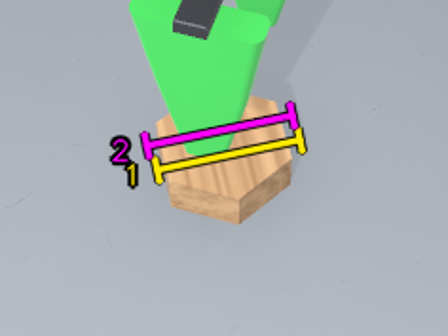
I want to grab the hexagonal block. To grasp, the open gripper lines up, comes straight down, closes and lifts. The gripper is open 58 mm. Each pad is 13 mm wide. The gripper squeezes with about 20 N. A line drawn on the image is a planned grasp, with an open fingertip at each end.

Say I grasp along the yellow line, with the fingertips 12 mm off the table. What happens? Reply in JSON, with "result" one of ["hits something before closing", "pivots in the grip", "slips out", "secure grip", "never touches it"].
{"result": "secure grip"}
